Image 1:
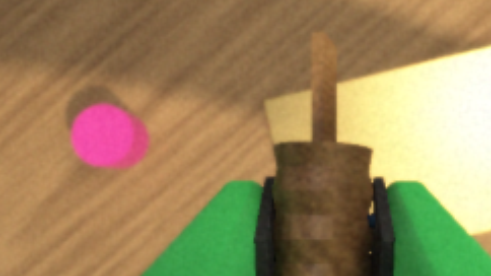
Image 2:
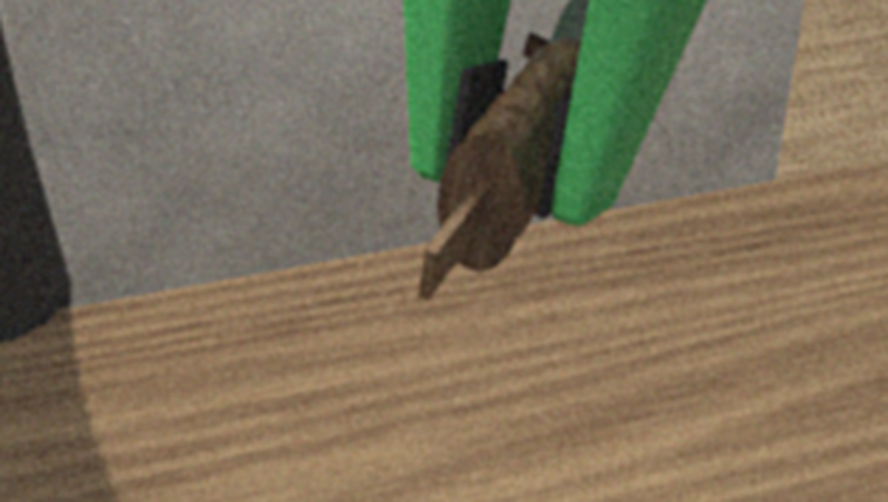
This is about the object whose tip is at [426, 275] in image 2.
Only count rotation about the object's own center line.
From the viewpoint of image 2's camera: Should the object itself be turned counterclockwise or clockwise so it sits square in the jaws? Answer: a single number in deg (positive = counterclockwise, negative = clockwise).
+11
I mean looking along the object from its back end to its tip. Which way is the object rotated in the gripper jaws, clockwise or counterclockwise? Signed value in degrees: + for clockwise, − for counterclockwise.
-11
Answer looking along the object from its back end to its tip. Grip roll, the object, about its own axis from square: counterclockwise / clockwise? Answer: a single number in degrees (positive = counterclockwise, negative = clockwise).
+11
